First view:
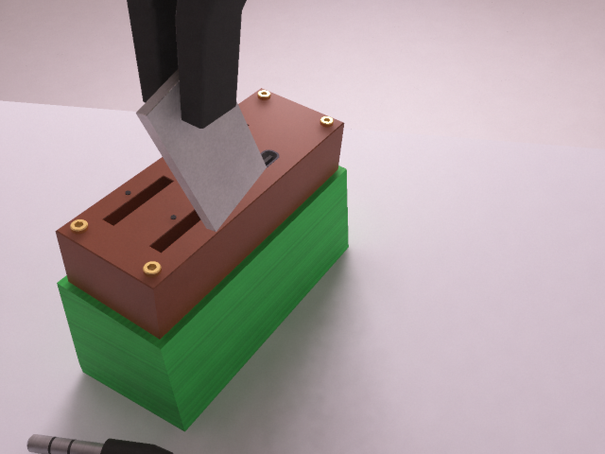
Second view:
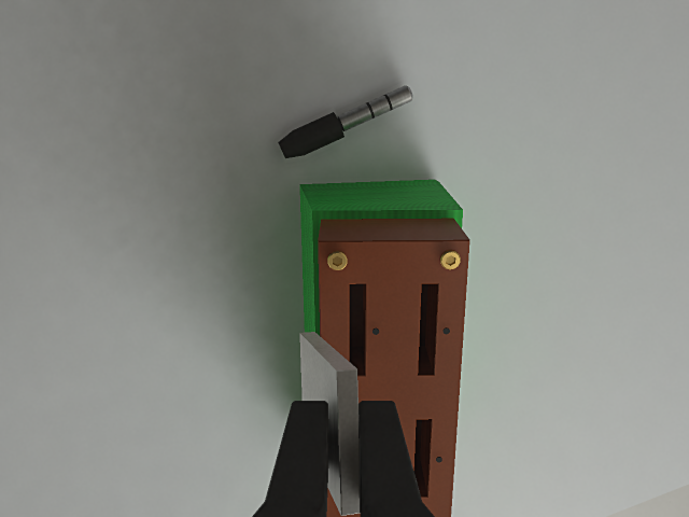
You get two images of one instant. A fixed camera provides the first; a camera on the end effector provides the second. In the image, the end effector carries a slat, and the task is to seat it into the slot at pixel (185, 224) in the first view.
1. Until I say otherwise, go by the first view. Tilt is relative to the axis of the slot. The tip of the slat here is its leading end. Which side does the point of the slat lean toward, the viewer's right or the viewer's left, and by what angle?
The viewer's right, 21°
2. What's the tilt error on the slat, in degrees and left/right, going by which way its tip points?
21° right
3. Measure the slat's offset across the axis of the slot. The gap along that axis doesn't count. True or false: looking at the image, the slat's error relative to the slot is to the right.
True
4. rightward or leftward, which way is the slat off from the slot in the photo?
rightward
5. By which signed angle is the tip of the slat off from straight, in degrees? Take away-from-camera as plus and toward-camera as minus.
+4°
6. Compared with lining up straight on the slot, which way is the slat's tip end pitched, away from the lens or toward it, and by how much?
Away from the lens, 4°
